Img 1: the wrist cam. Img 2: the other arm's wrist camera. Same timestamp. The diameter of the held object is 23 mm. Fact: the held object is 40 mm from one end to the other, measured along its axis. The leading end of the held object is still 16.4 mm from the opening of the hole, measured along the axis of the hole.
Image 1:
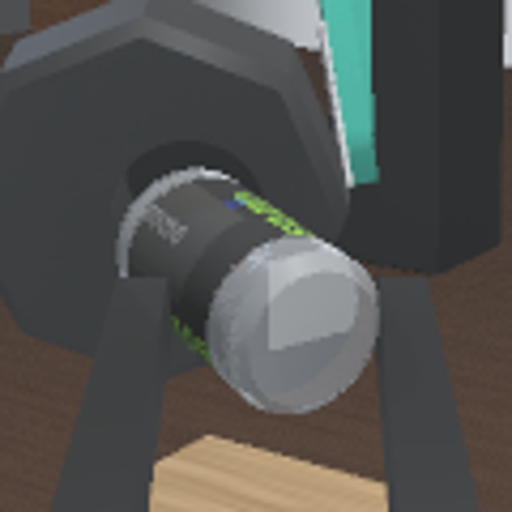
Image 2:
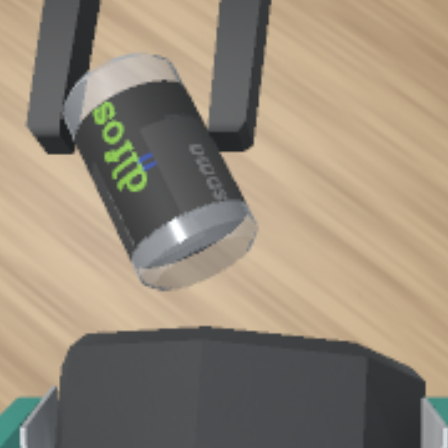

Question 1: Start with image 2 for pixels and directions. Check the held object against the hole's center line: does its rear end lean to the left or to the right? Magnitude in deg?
Left, 29.2°

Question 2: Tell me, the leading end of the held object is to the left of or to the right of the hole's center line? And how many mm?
Left, 0.7 mm

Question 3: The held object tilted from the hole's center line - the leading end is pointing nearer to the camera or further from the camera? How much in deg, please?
Nearer, 4.2°

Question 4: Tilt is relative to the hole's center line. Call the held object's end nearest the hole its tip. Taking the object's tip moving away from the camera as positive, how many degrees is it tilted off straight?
-4.2°

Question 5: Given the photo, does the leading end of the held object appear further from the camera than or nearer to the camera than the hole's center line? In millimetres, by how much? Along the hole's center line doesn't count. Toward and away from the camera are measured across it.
Nearer, 2.9 mm

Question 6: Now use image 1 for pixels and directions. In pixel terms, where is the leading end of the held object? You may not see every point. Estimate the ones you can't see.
[182, 237]

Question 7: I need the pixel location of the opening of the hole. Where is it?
[189, 211]

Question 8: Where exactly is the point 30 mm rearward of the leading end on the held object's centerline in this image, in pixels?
[277, 311]

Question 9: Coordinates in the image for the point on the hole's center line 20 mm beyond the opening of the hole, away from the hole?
[180, 265]

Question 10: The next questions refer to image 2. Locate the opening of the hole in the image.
[201, 358]

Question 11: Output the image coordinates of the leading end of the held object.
[204, 264]

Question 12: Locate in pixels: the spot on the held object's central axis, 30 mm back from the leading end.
[135, 126]

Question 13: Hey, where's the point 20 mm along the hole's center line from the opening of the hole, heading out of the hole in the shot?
[209, 249]

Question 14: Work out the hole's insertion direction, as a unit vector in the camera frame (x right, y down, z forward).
[-0.06, 0.99, -0.15]

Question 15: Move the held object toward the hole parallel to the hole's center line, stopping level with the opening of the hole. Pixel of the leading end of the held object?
[198, 355]

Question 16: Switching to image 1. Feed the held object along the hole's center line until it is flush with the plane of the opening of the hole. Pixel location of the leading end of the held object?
[189, 195]
